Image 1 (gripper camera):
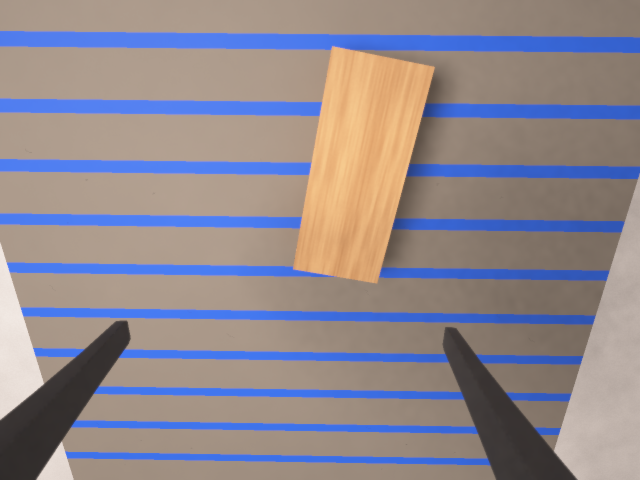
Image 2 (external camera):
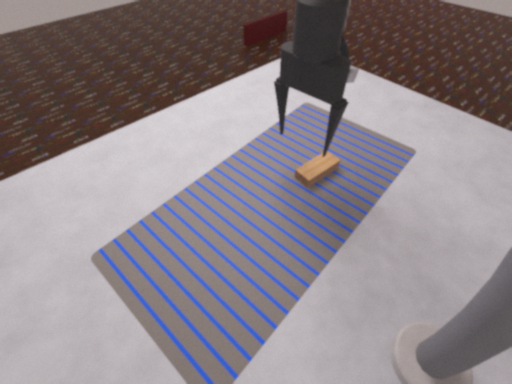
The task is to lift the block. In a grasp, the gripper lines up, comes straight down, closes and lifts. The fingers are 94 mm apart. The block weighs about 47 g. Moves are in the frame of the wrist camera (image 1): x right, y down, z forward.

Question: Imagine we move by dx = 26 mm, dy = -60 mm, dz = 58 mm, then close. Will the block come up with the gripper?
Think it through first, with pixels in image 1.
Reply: Open fingertips: [250, 166] and [461, 169]
Their height above the table: 6 mm
Way in: clear.
The fingers overlap it by 16 mm from their tips.
Width at the pads: 40 mm
Once gripped, the pads press on it about 10° from head-on.
Weight: about 47 g
Center of mass: [355, 171], 1 mm horizontally from the middle of where it's gripped
The pads can hold that.
Answer: Yes.

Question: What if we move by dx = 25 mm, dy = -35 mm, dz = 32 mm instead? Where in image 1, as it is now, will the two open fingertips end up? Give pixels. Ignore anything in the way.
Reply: [234, 217] and [482, 222]

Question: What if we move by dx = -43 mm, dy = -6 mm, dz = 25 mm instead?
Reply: [41, 296] and [301, 301]

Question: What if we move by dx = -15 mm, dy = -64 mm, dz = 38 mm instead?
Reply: [138, 145] and [376, 149]

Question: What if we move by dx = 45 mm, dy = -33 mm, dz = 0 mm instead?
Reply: [280, 219] and [595, 225]

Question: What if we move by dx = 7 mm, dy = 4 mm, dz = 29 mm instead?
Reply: [183, 323] and [437, 328]

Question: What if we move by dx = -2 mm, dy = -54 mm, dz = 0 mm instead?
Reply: [121, 148] and [435, 153]

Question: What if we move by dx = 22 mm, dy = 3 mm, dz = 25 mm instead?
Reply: [222, 323] and [483, 329]
